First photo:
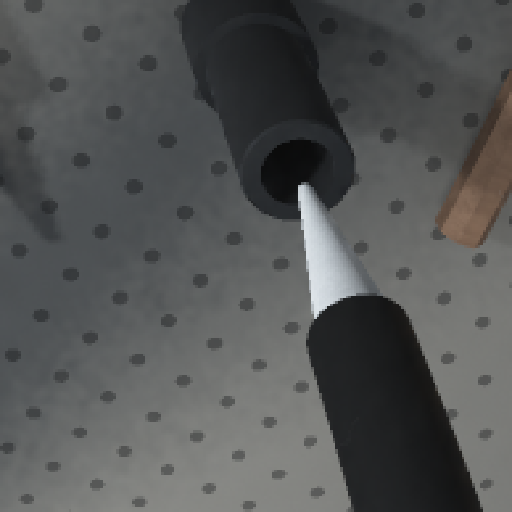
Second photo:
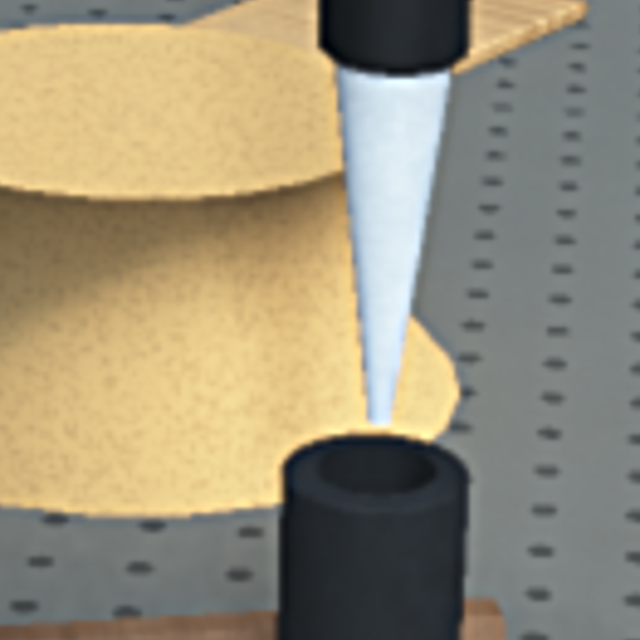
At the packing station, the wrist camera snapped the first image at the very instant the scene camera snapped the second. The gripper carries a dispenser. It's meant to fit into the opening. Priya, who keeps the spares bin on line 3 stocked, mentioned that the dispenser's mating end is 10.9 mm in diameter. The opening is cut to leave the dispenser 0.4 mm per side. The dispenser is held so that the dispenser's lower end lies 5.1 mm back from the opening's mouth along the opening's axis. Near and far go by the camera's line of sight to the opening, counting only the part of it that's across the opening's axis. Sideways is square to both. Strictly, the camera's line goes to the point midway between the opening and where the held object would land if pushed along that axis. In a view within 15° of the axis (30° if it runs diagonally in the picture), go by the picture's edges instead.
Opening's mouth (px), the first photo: [298, 172]
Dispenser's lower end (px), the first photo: [304, 189]
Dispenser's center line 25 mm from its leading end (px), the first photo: [340, 284]
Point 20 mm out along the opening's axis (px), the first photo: [325, 243]
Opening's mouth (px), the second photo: [375, 469]
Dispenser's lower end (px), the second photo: [378, 420]
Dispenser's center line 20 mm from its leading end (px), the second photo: [386, 222]
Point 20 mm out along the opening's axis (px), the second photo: [383, 273]
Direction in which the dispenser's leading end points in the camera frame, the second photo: [-0.06, 0.89, 0.46]
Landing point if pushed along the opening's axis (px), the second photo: [377, 468]
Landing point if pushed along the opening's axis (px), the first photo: [298, 172]

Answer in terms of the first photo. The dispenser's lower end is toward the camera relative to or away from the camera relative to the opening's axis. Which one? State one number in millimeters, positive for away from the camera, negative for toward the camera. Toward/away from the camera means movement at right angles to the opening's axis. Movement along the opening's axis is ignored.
0.1

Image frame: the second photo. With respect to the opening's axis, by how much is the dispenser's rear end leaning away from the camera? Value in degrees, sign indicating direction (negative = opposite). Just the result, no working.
0
